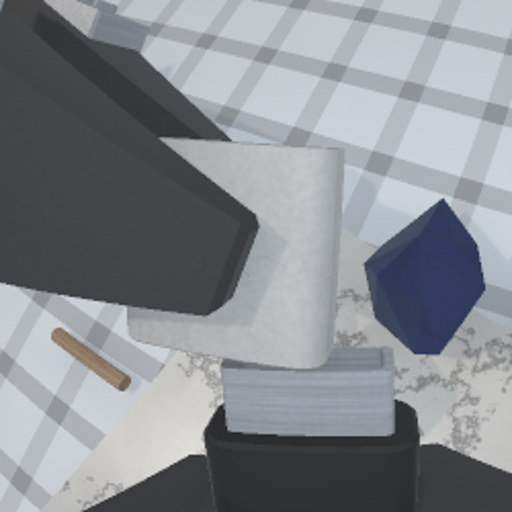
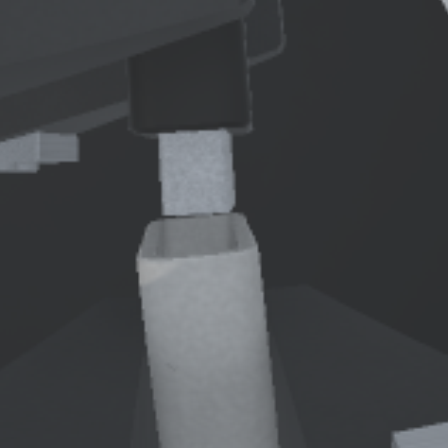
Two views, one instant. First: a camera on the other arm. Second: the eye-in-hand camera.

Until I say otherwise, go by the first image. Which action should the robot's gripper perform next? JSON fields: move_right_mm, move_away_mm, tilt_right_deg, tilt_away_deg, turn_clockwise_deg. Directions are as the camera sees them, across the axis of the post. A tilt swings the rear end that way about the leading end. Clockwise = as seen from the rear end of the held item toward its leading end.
{"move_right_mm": 9.2, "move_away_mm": -1.8, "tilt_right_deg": -5, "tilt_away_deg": 0, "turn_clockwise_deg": -4}
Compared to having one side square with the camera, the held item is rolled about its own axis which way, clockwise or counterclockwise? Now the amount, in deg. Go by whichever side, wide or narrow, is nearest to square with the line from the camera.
Clockwise, 19°
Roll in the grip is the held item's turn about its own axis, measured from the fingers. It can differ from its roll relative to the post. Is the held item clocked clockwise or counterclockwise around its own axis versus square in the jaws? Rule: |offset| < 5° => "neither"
neither
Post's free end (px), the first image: (308, 358)
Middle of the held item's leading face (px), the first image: (229, 341)
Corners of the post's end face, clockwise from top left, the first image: (232, 345), (393, 346), (394, 370), (217, 368)
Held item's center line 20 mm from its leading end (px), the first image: (235, 177)
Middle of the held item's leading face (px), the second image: (196, 233)
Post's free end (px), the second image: (202, 208)
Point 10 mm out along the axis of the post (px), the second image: (208, 289)
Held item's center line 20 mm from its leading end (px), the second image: (215, 402)
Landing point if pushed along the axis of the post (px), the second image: (195, 213)
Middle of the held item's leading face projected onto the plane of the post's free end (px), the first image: (231, 357)
